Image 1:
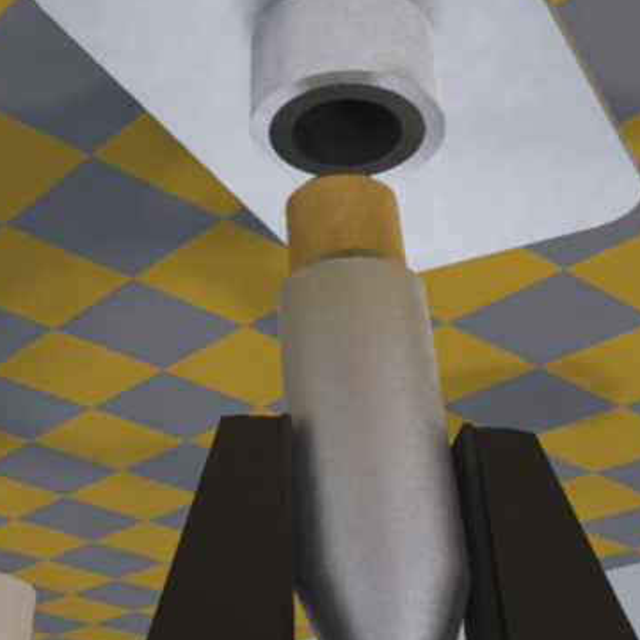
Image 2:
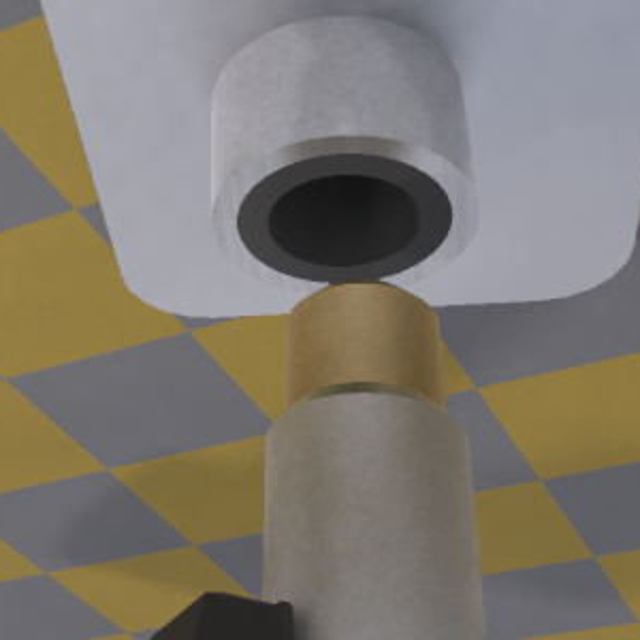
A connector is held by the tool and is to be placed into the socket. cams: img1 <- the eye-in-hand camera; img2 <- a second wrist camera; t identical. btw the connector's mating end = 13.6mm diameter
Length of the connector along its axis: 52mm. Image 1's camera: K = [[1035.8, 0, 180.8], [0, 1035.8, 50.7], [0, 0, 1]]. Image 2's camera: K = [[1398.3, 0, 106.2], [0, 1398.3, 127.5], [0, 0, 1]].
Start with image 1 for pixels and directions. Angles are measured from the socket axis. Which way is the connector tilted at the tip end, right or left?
Left
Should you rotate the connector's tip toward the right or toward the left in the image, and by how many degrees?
Toward the right, 2°
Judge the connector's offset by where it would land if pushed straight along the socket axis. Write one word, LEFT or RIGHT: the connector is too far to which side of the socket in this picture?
LEFT
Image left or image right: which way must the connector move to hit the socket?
Image right
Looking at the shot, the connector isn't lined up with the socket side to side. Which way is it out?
Left
